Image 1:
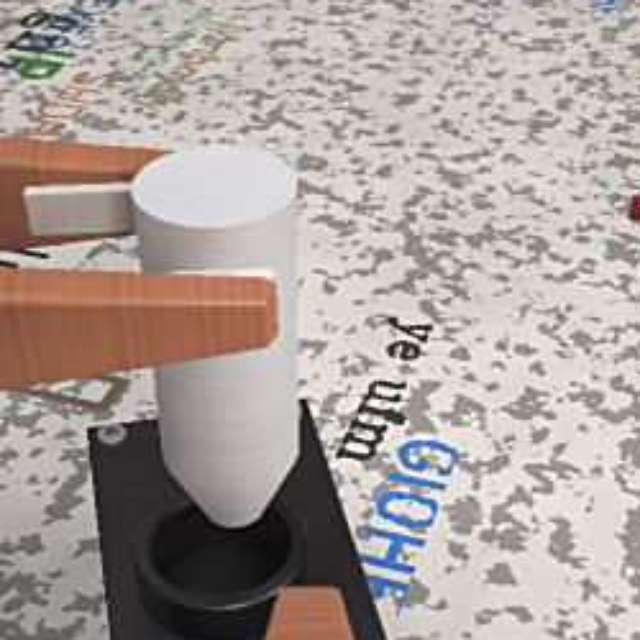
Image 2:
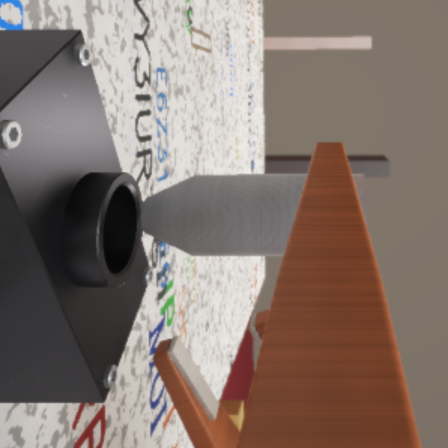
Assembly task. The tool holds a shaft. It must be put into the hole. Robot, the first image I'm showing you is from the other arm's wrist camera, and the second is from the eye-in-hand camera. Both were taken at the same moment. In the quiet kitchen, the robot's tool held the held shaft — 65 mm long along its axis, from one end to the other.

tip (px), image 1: (234, 507)
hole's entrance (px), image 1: (219, 542)
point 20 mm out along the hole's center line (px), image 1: (213, 463)
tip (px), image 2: (147, 214)
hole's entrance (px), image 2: (123, 228)
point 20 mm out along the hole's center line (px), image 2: (190, 228)
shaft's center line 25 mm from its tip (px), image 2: (230, 214)
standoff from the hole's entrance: 7 mm
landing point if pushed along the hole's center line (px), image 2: (125, 214)
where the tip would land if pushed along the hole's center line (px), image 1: (235, 531)

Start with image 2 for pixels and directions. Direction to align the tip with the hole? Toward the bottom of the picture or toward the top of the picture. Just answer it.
down

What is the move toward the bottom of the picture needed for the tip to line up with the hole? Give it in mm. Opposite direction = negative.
4
